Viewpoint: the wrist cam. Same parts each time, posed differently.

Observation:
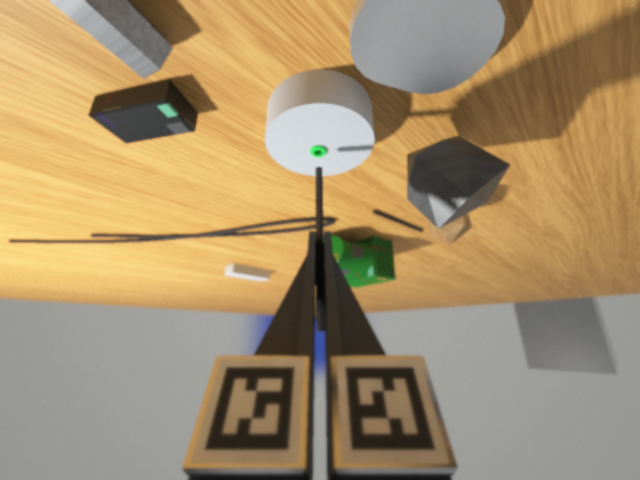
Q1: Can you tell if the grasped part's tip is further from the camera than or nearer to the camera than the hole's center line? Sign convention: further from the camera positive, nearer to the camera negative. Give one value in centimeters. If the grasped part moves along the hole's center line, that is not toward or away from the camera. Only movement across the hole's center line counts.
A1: 0.0

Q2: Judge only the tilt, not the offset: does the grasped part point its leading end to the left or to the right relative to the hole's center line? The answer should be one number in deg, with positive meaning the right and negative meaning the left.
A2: -1
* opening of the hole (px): [318, 152]
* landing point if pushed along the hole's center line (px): [319, 153]
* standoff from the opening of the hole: 0.7 cm

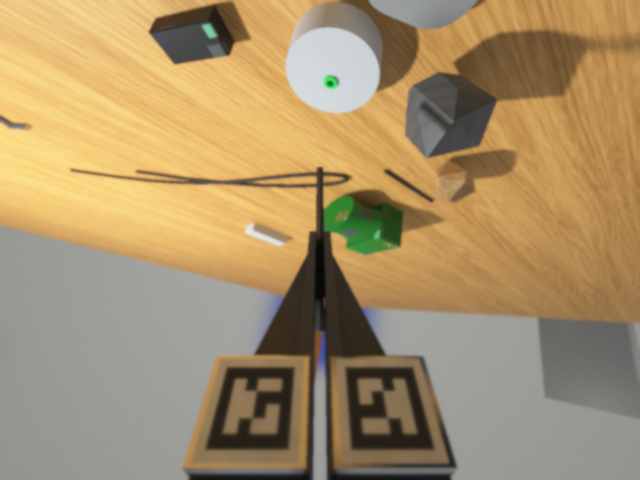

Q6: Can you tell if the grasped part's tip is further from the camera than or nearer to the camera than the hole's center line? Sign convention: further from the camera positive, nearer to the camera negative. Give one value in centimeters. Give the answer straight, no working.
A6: -0.4

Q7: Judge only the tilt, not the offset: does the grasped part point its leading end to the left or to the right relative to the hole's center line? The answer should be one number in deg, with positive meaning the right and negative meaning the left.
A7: -9
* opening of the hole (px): [330, 83]
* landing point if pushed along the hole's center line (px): [336, 77]
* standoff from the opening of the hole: 4.9 cm

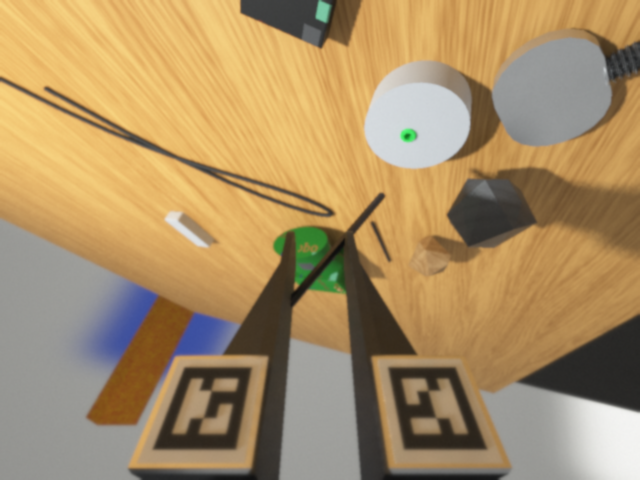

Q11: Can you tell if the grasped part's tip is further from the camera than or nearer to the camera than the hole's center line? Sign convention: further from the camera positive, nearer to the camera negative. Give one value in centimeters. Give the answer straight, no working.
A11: 0.8

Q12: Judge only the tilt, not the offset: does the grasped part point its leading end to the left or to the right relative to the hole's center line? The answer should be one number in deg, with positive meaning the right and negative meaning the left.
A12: 18
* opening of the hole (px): [407, 136]
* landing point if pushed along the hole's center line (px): [393, 149]
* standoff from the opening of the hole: 2.8 cm

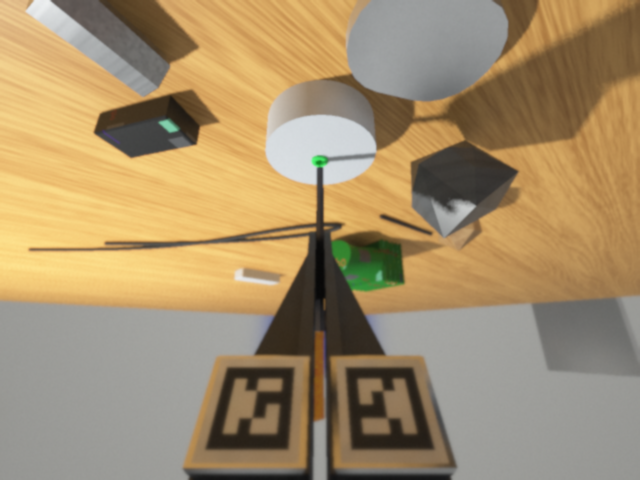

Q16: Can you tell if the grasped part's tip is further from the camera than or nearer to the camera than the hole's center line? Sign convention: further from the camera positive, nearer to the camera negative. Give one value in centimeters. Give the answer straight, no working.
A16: 0.0

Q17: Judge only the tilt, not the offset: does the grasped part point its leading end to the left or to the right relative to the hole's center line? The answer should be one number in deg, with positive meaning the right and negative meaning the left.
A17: 0
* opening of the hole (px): [319, 162]
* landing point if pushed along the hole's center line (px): [320, 162]
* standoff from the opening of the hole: 0.3 cm

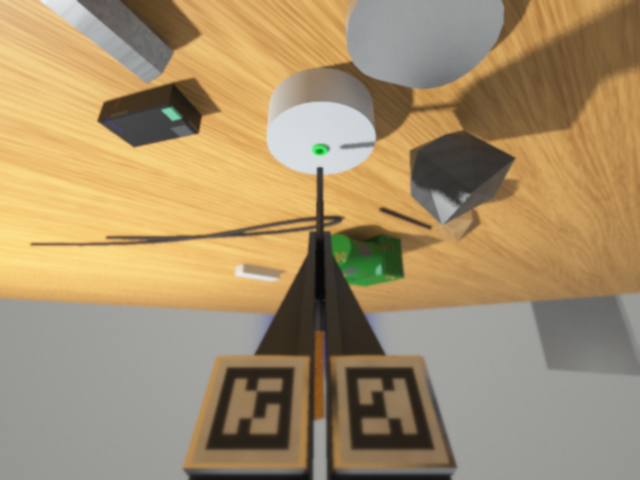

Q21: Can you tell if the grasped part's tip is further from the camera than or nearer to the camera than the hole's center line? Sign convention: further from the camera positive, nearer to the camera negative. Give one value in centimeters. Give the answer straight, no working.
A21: 0.0

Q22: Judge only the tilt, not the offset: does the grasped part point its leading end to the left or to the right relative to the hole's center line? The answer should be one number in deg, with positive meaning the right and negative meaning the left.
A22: 0
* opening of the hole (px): [320, 151]
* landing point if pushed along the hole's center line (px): [320, 151]
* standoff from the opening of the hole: 0.8 cm

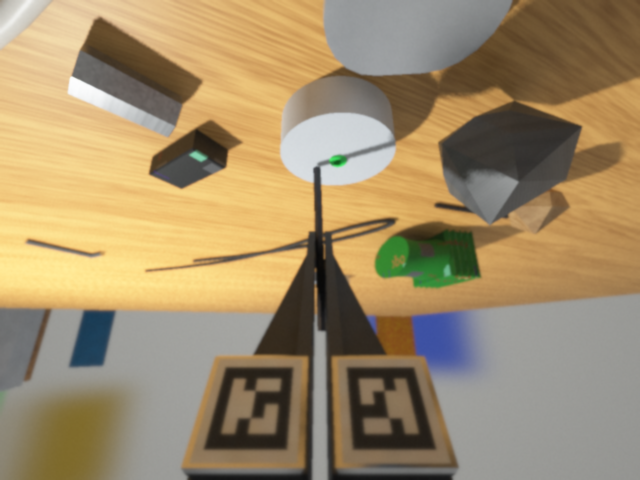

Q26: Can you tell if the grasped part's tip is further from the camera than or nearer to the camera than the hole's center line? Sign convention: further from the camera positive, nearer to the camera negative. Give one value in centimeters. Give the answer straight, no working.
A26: 0.3

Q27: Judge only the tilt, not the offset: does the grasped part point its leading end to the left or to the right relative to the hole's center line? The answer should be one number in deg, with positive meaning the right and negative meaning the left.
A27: -1
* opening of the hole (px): [338, 162]
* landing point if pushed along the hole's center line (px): [317, 167]
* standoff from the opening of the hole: 0.0 cm

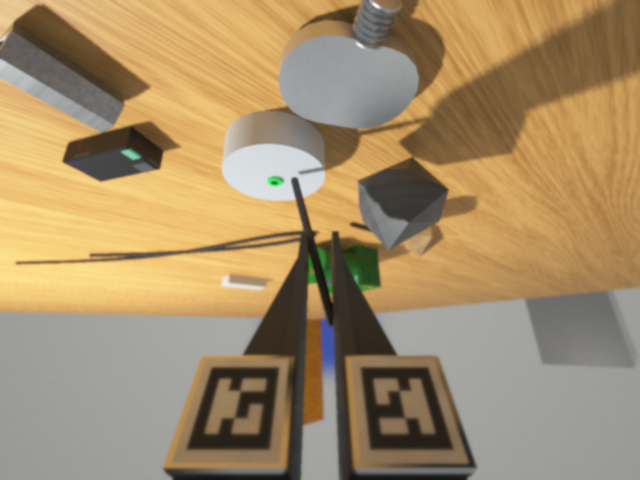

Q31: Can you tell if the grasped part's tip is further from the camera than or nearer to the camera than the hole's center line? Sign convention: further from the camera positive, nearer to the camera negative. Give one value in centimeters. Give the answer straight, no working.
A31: -0.6

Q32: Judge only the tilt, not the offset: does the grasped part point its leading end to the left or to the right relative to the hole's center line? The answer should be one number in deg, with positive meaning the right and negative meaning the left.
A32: -11
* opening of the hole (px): [274, 182]
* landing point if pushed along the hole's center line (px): [294, 176]
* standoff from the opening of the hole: 0.1 cm
